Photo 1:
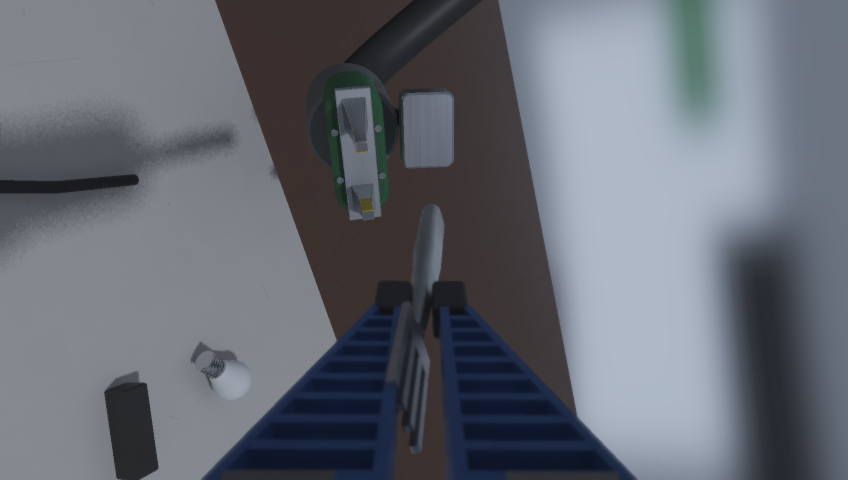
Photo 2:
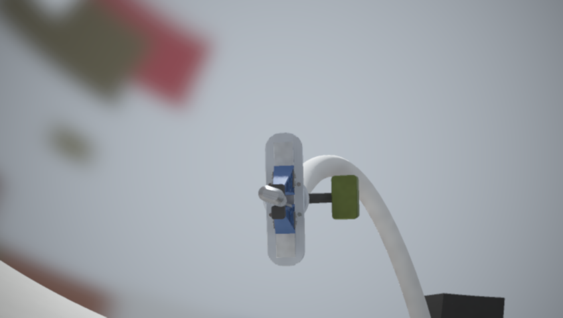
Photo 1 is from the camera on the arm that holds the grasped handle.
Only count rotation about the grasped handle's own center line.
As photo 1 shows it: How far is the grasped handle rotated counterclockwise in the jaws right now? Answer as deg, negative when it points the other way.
+17

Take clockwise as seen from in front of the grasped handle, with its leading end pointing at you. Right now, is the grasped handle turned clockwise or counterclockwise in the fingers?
Clockwise

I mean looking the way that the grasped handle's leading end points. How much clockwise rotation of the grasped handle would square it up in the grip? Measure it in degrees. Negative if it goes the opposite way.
+17

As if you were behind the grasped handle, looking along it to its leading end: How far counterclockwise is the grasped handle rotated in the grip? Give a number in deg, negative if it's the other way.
+17
